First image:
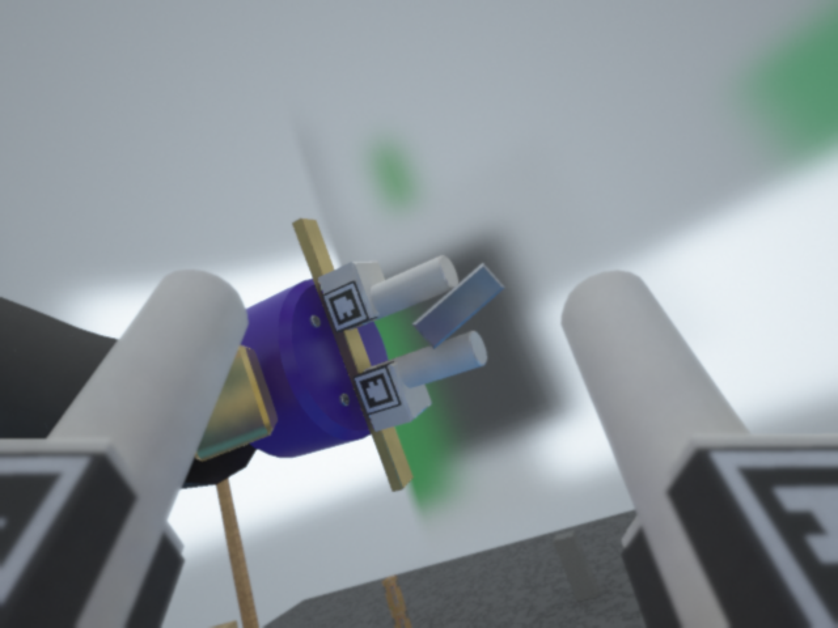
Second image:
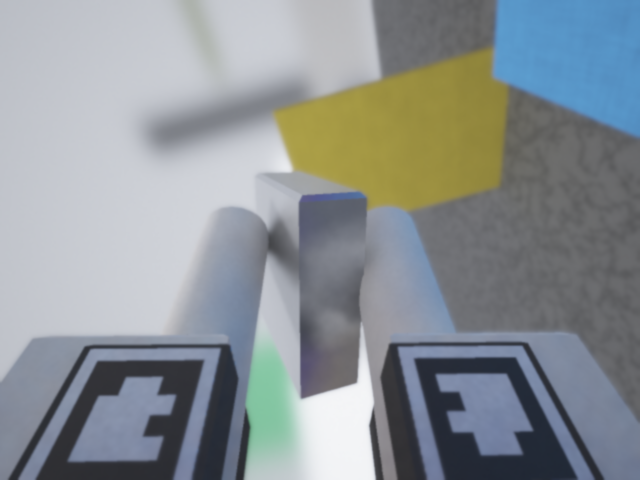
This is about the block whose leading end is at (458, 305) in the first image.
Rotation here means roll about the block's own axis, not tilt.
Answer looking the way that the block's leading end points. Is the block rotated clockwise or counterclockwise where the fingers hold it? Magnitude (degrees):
Clockwise, 20°

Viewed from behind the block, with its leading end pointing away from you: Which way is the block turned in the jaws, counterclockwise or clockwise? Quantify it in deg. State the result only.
Clockwise, 20°
